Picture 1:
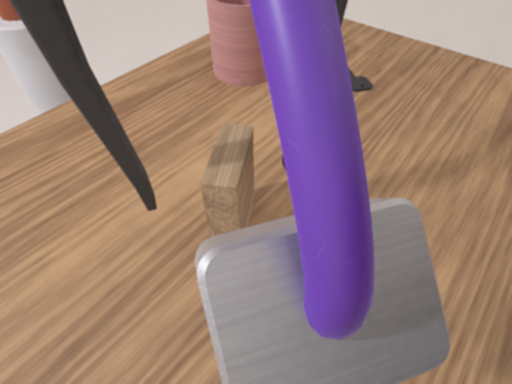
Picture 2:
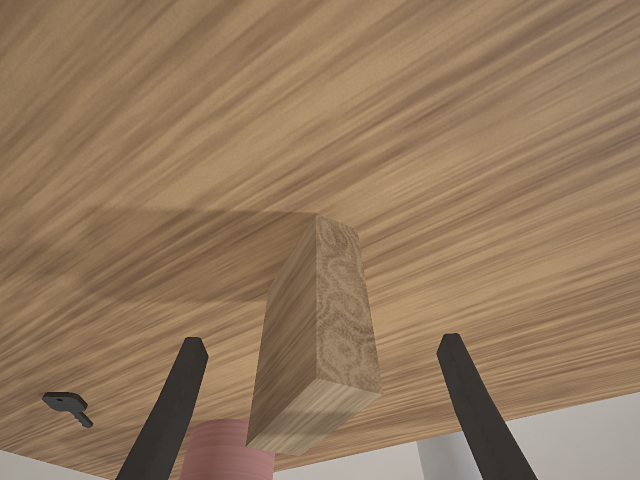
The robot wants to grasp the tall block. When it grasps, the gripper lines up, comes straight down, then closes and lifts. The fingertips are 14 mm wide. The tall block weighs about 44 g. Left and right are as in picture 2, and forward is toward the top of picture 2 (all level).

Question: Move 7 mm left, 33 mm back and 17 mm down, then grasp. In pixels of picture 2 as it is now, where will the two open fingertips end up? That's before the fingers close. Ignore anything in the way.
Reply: (216, 354) and (398, 351)

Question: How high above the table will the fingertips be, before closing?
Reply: 26 mm

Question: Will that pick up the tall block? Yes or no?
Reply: No

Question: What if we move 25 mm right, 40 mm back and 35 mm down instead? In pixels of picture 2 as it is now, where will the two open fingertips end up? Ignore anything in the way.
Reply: (287, 331) and (449, 329)

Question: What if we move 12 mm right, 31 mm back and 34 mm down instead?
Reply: (260, 321) and (429, 318)
